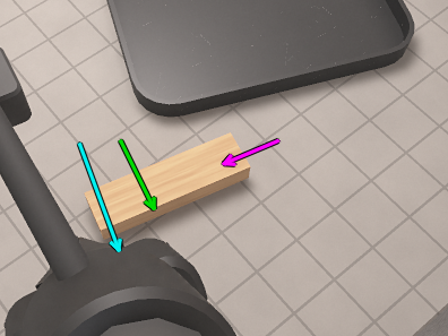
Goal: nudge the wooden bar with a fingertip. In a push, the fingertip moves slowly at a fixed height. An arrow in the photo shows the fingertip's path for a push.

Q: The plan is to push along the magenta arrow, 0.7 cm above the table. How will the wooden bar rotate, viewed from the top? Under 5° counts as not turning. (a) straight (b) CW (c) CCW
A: a

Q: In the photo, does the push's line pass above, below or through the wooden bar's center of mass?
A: Through it

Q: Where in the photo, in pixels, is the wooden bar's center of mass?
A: (168, 185)

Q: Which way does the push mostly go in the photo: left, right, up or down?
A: left
